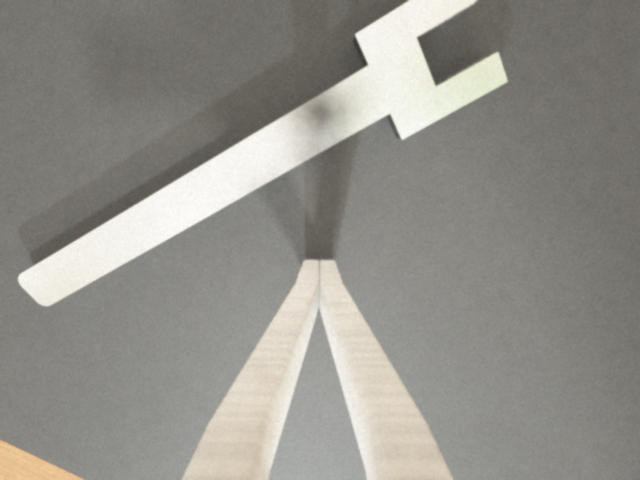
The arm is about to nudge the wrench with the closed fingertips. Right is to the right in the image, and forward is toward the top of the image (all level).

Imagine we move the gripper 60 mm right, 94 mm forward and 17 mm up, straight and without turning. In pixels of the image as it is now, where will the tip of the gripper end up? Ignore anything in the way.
(529, 3)

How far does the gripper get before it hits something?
All the way

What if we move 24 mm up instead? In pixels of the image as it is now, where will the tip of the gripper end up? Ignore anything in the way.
(319, 302)
